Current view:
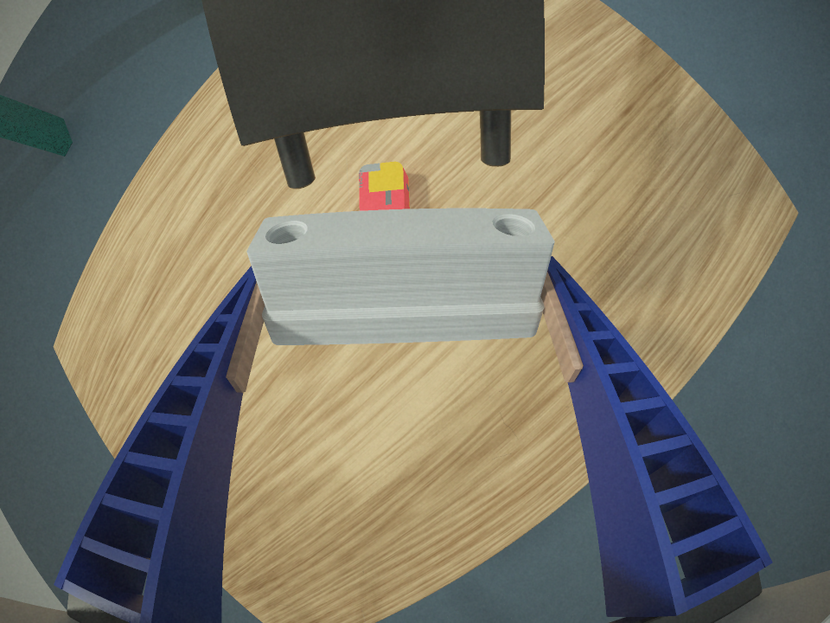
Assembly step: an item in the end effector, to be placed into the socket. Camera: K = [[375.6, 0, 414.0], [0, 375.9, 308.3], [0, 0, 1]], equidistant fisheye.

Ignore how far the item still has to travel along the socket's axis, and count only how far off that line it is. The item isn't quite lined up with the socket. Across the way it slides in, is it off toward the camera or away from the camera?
away
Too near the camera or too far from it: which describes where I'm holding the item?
Too far from it.
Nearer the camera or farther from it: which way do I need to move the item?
Nearer the camera.
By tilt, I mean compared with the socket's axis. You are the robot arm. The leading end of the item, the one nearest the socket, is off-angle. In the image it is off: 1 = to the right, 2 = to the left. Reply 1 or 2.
1
